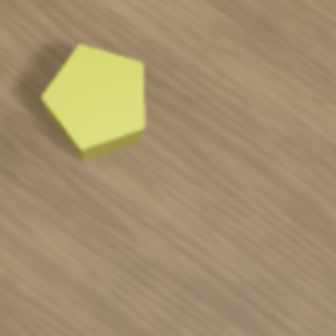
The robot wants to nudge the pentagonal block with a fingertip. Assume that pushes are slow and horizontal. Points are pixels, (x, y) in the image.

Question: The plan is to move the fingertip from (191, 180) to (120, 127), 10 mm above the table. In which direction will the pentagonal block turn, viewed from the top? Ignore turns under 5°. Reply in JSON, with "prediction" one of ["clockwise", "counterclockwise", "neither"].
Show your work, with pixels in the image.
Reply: In the image, it goes mostly left.
The center of mass is at (97, 106). Projected to the push's height, it's at (97, 111).
The push's line passes through the center of mass.
Pushing left, through the center of mass, slides it with almost no turn.
Answer: {"prediction": "neither"}
